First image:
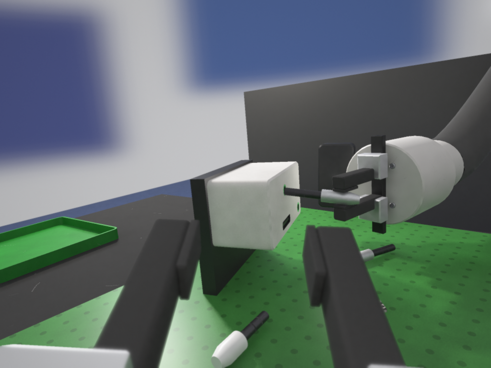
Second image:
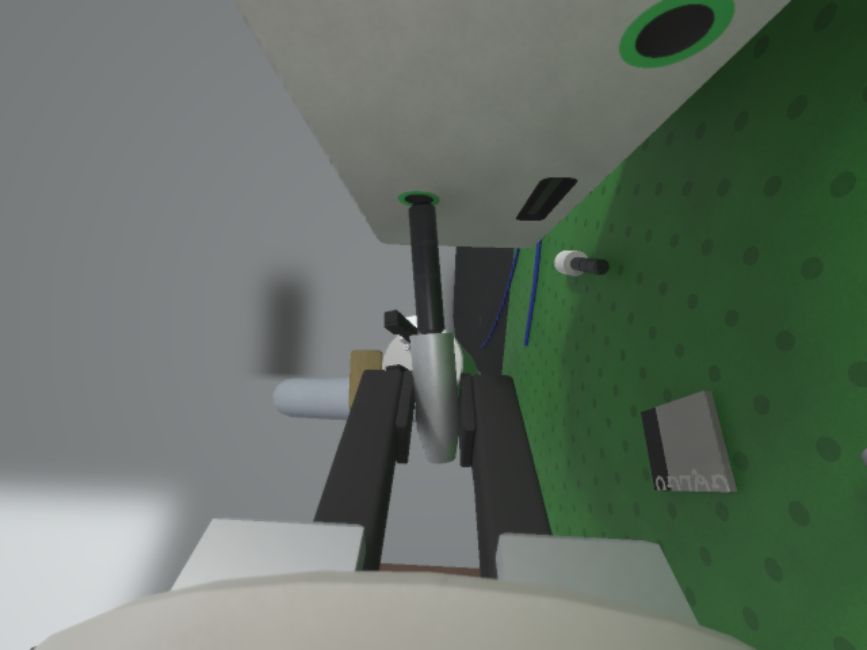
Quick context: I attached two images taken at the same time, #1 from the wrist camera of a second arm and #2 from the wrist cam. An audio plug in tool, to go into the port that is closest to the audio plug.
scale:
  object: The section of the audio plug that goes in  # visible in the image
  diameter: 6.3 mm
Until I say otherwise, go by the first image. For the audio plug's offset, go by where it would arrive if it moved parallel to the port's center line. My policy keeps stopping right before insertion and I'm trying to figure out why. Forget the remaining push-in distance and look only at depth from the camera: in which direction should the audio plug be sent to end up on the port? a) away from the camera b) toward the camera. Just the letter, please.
a
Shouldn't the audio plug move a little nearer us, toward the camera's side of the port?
No
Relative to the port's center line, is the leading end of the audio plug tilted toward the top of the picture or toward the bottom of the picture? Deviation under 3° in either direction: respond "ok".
Up
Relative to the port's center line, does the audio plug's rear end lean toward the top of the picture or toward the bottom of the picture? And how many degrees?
Down, 6°
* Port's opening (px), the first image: (284, 189)
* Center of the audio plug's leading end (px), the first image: (284, 191)
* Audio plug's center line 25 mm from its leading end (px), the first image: (315, 194)
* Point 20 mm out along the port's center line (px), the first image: (309, 189)
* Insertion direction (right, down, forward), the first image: [-0.93, 0.01, 0.37]
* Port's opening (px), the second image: (418, 199)
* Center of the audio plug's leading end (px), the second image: (421, 205)
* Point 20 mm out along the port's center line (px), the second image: (415, 287)
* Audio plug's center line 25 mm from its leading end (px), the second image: (429, 312)
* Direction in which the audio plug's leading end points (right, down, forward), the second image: [-0.08, -1.00, 0.04]
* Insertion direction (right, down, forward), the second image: [0.04, -1.00, 0.03]
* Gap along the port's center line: 0.4 mm
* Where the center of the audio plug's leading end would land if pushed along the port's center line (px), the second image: (421, 203)
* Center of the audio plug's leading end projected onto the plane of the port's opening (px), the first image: (284, 191)
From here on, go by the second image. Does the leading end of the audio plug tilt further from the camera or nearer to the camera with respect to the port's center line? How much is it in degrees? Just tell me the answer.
0°
